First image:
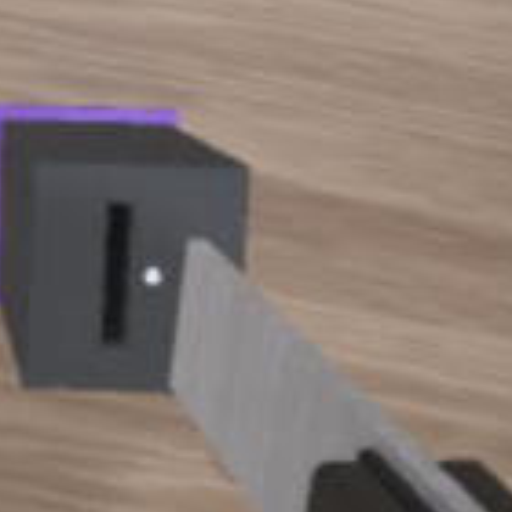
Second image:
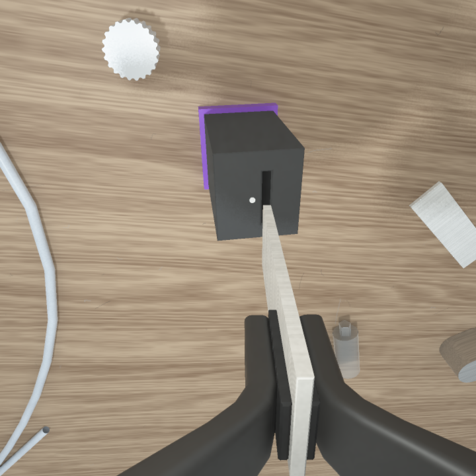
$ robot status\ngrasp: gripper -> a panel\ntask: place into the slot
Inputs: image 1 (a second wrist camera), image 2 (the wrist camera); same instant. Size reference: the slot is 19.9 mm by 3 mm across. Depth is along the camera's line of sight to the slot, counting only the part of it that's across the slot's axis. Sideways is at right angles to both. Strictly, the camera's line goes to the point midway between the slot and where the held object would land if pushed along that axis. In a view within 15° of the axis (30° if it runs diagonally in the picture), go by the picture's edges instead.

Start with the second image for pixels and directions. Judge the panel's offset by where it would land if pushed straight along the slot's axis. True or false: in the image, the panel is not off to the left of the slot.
False
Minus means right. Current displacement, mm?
4.4 mm
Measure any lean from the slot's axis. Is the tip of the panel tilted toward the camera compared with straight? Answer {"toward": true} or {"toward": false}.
{"toward": false}
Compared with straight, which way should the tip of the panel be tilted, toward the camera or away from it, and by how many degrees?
Toward the camera, 11°
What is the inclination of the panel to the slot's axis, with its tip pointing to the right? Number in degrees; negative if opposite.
4
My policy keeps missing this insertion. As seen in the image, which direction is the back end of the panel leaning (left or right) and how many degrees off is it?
Left, 4 degrees
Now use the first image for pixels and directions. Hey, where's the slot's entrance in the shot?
(116, 274)
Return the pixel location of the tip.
(187, 313)
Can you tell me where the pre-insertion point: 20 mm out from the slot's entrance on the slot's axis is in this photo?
(147, 316)
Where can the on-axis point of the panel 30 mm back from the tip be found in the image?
(303, 452)
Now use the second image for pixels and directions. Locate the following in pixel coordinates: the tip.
(266, 235)
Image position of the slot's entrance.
(266, 198)
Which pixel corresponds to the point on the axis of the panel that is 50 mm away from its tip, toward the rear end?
(286, 350)
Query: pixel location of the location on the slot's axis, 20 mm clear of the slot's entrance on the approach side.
(279, 228)
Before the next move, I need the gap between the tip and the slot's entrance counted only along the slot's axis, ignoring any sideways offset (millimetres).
21.7 mm
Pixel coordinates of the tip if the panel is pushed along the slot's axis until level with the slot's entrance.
(254, 202)
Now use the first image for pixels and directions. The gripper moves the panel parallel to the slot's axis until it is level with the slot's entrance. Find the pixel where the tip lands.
(148, 267)
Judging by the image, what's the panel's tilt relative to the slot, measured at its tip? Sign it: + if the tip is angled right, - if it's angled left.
-7°
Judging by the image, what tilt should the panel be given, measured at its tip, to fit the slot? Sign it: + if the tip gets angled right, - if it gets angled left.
7°
